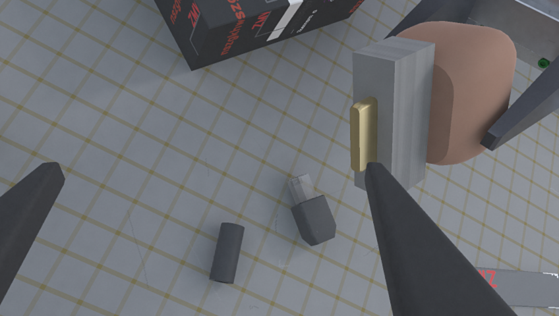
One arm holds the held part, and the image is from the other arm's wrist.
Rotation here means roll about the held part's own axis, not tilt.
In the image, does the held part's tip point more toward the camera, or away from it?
Toward
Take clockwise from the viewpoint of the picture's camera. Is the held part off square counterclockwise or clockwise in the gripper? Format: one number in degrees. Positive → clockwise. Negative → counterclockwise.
-22
